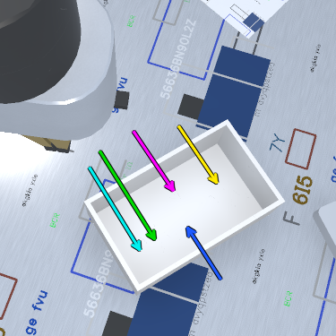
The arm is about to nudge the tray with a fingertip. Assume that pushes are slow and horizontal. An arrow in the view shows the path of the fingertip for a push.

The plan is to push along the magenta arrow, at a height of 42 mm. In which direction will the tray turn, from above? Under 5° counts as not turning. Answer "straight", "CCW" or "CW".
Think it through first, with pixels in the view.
The push goes from [133, 131] to [172, 189].
In the view, it goes mostly down.
The center of mass is at [180, 209]. Projected to the push's height, it's at [183, 203].
The push's line passes through the center of mass.
Pushing down, through the center of mass, slides it with almost no turn.
Answer: straight
